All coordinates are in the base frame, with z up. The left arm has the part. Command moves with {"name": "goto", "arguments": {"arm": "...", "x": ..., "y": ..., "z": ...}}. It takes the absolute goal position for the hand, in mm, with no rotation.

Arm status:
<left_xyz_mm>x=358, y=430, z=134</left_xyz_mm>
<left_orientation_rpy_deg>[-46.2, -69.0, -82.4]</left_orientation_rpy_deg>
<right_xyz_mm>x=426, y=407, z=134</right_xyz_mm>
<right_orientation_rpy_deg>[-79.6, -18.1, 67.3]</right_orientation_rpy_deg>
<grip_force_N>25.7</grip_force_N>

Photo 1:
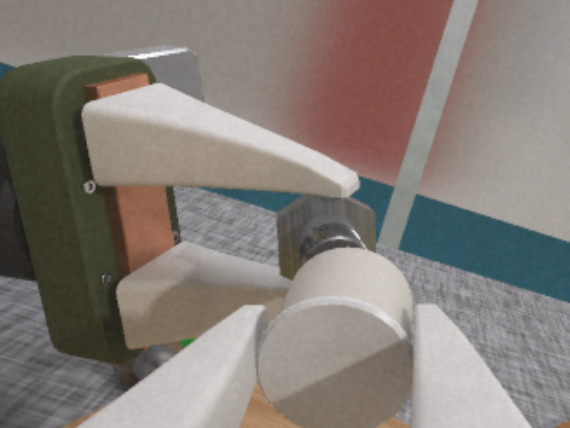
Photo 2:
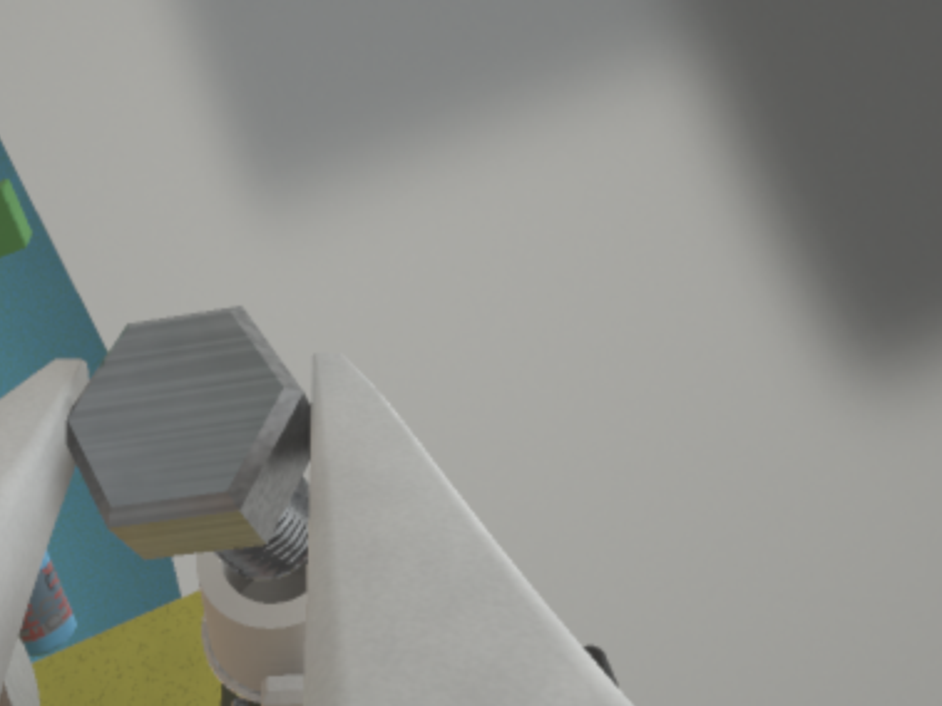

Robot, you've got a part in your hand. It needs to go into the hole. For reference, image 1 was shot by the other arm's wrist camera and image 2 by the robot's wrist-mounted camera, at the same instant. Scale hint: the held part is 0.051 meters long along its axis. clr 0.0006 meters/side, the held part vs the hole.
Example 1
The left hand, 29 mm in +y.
{"name": "goto", "arguments": {"arm": "left", "x": 358, "y": 459, "z": 134}}

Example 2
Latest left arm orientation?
[-46.2, -69.0, -82.4]
